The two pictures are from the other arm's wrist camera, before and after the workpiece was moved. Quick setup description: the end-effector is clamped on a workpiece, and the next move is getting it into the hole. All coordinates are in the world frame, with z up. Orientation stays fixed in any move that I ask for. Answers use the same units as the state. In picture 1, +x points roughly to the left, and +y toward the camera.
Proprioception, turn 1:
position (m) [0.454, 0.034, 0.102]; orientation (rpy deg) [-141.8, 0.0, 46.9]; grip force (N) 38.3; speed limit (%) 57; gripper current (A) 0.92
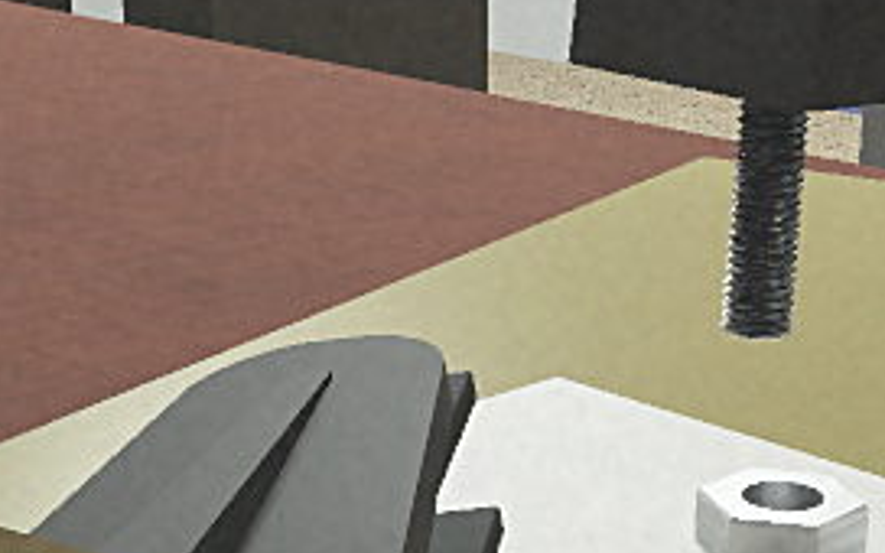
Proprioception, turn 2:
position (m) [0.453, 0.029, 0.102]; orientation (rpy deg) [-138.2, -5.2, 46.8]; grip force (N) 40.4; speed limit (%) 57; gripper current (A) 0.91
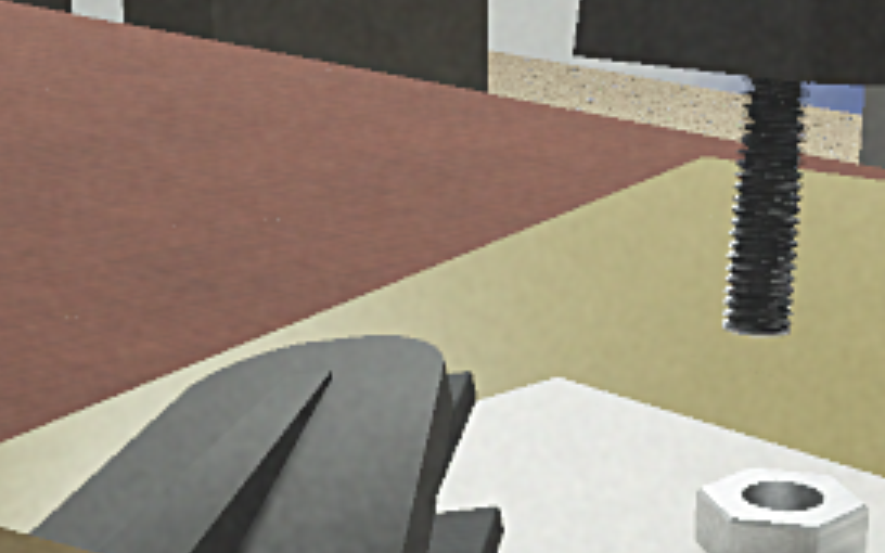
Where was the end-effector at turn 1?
[0.454, 0.034, 0.102]

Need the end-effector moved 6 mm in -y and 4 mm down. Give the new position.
[0.453, 0.023, 0.098]
